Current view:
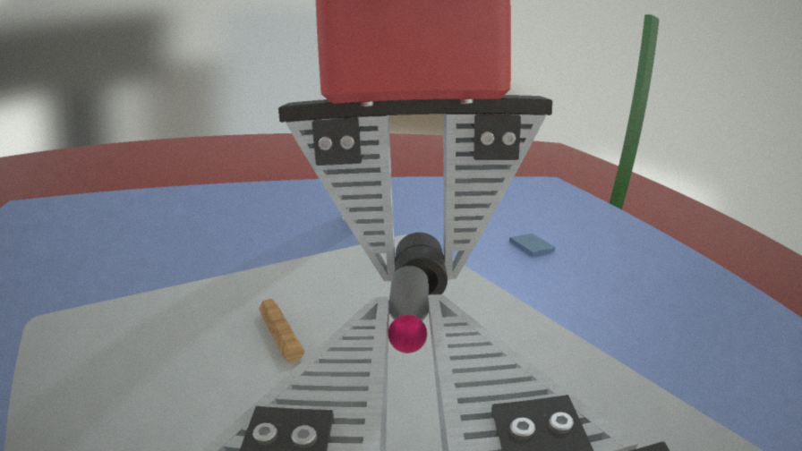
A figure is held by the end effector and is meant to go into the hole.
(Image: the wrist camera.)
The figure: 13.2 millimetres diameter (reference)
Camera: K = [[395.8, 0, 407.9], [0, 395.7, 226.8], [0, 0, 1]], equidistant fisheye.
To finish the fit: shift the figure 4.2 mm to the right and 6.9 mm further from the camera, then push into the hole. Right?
No. Swing the figure's rear end 2.9 degrees nearer to the camera, pivoting on its leading end. Then make that move, and slide it straight in.
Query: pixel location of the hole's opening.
[420, 281]
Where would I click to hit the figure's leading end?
[409, 280]
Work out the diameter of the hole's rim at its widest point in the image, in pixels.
34
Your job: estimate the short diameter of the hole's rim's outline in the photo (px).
29
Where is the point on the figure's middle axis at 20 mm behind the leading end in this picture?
[408, 315]
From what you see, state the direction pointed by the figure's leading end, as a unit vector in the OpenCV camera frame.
[0.02, -0.43, 0.90]
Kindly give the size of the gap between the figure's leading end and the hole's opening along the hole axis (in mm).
10.6
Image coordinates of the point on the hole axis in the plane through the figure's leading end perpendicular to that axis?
[421, 296]
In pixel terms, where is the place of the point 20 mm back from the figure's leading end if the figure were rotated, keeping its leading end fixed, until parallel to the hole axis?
[410, 312]
